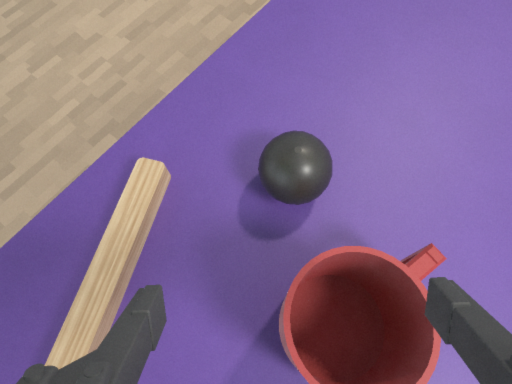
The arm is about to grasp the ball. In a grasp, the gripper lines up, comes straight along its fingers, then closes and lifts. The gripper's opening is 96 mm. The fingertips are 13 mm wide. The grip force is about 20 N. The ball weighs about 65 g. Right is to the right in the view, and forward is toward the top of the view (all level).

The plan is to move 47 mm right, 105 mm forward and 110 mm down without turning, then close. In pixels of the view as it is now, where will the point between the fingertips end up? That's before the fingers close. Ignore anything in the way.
[339, 170]

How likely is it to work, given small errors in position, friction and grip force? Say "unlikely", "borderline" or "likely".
unlikely
